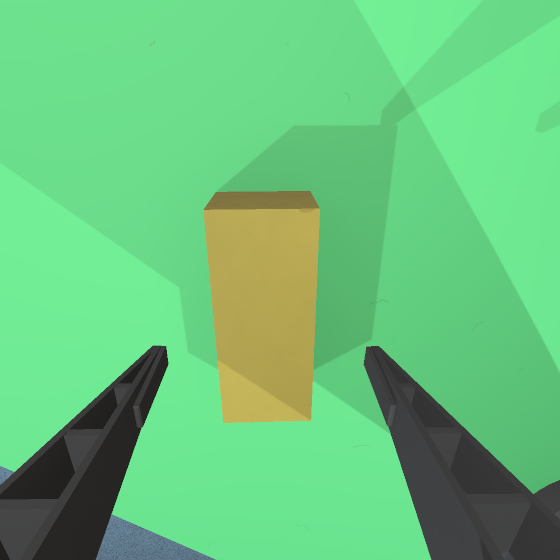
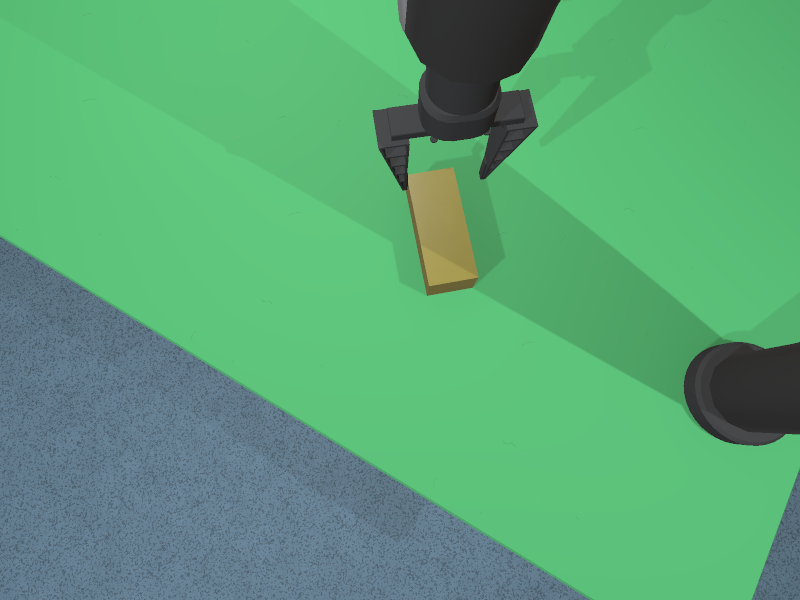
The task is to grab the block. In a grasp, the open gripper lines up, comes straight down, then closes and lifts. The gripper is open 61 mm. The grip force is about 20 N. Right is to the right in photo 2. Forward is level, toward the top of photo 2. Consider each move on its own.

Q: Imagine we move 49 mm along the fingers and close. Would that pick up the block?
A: Yes.

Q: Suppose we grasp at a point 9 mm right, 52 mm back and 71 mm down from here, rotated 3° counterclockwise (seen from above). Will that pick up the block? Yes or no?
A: Yes

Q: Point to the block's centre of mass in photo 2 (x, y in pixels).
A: [440, 232]

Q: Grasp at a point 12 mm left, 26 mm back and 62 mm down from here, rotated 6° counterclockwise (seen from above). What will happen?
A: A finger hits the block on the way in.

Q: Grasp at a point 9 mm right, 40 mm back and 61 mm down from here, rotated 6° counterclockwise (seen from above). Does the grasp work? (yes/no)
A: yes

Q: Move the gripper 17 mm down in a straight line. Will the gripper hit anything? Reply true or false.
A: false

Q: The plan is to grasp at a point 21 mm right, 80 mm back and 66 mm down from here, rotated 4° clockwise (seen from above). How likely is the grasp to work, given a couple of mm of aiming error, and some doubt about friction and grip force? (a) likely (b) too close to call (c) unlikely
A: c

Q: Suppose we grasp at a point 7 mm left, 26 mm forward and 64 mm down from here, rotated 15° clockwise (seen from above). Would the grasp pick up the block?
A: Yes

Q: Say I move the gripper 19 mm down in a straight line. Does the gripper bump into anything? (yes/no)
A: no

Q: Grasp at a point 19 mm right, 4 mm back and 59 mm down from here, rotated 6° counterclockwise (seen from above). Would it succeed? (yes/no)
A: no
